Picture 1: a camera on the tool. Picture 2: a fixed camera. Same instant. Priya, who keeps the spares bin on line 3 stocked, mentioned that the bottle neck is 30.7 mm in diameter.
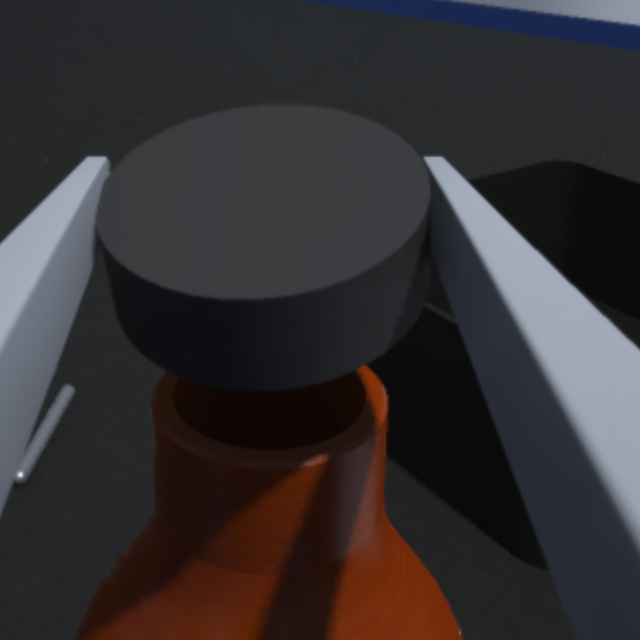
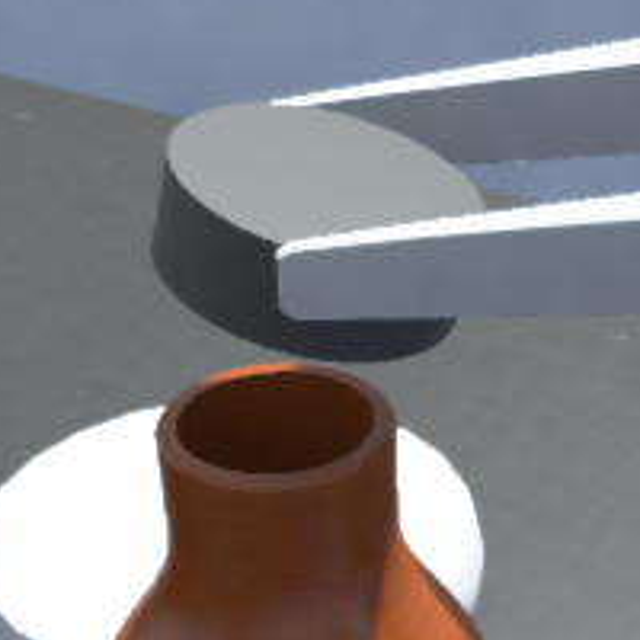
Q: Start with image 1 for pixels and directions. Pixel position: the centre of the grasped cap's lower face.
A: [270, 275]

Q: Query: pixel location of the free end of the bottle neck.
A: [269, 391]

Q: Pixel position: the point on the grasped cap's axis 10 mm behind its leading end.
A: [263, 207]

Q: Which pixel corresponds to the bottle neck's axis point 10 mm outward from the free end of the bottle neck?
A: [269, 323]

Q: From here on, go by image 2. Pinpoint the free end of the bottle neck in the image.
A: [275, 420]

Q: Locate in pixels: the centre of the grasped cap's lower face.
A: [306, 277]

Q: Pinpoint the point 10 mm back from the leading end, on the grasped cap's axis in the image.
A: [324, 201]

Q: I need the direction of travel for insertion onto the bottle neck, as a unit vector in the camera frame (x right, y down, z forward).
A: [0.03, 0.78, 0.63]

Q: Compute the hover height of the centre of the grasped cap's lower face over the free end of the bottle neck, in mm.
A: 19.0 mm

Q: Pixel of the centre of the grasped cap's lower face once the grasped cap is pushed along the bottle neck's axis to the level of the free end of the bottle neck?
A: [314, 415]

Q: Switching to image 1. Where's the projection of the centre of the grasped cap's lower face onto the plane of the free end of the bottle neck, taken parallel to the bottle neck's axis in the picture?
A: [270, 413]

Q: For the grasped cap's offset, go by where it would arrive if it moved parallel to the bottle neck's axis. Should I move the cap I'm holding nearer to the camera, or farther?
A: I should move it farther.

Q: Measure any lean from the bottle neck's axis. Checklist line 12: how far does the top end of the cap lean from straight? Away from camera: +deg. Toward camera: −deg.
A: -14°

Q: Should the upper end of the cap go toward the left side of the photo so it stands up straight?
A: No

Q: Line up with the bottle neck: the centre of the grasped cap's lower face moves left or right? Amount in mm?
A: Left, 0.1 mm
